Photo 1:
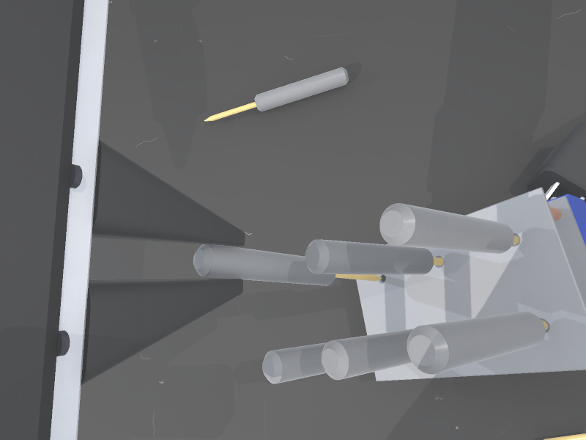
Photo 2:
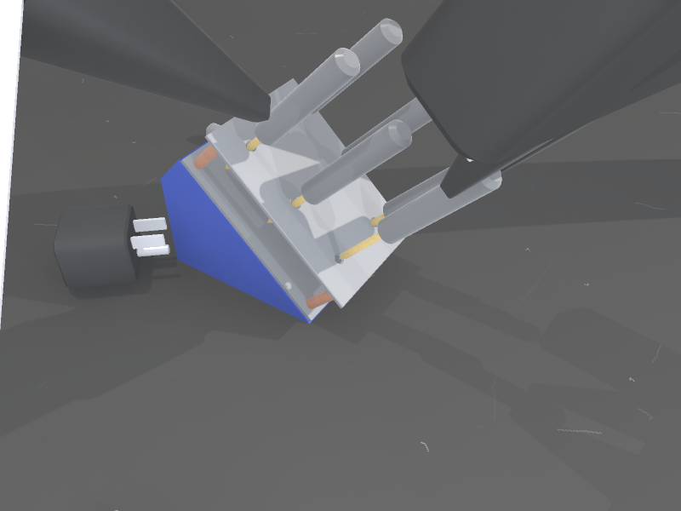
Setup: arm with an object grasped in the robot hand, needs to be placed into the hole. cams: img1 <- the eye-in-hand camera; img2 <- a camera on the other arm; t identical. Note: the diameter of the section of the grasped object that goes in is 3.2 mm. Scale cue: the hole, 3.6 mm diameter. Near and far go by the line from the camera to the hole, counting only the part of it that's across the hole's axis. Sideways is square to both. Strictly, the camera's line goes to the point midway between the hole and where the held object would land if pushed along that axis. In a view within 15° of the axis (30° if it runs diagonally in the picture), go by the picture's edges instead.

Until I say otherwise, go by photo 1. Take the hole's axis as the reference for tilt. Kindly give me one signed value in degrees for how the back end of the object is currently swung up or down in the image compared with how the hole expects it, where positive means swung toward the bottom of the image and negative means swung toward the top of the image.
-4°
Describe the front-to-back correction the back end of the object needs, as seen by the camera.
Leaning away from the camera
